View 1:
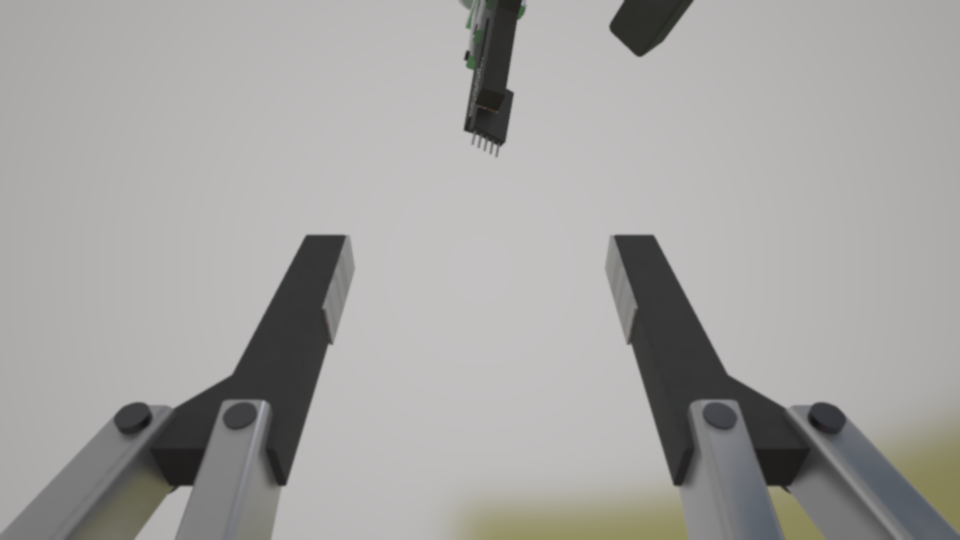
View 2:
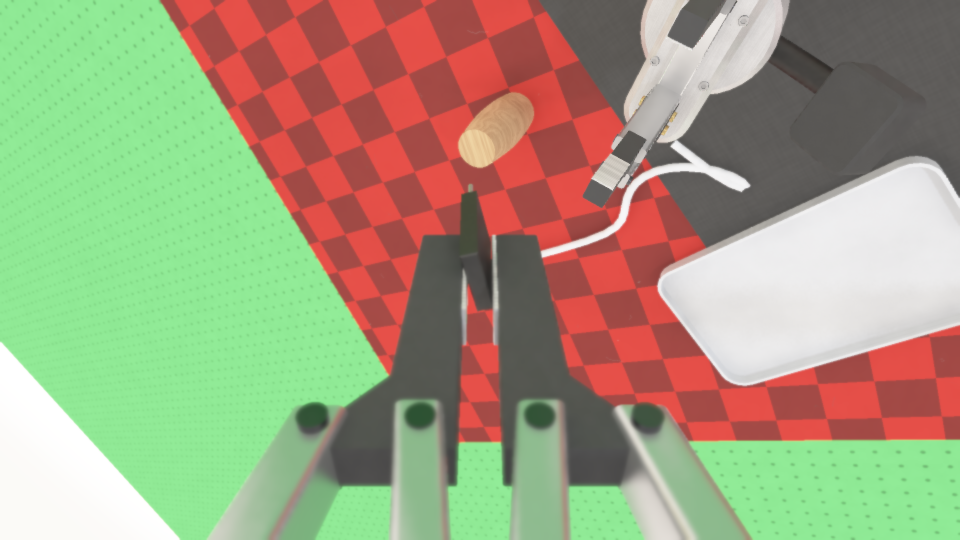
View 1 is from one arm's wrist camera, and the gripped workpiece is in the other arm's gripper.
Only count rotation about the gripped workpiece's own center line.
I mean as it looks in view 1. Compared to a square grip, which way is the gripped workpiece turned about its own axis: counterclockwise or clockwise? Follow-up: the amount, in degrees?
Clockwise, 14°
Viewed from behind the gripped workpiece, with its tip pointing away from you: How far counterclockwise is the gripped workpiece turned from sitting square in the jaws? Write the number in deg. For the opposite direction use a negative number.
14
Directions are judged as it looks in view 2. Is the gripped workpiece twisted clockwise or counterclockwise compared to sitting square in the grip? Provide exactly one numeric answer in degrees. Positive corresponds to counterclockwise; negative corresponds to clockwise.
14
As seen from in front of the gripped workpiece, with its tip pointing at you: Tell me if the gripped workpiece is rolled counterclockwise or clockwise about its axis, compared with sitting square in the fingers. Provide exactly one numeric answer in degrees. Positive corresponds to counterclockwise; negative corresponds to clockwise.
-14
